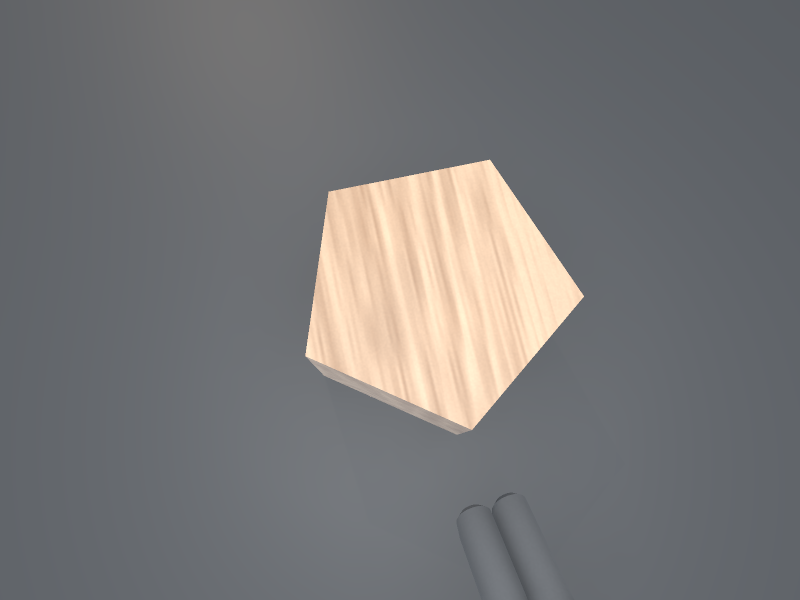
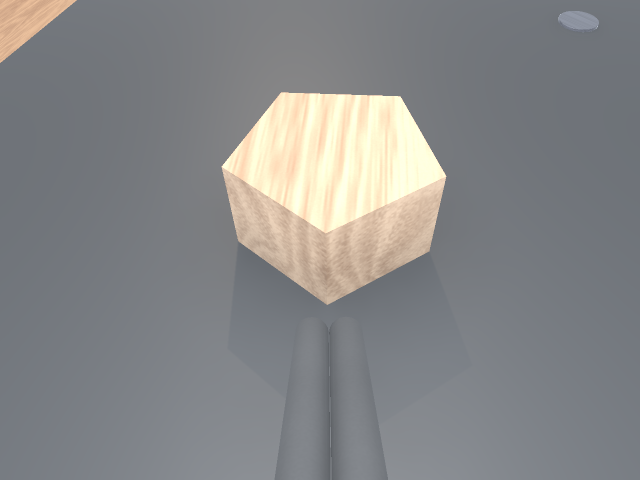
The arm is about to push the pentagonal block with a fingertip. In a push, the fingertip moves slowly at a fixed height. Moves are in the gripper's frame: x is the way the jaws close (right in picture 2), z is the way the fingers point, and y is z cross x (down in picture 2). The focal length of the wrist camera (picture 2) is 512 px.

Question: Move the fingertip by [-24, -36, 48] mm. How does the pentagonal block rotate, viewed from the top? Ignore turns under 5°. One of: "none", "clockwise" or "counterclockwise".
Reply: clockwise

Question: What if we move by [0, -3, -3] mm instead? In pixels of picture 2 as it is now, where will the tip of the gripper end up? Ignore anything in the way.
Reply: [329, 339]
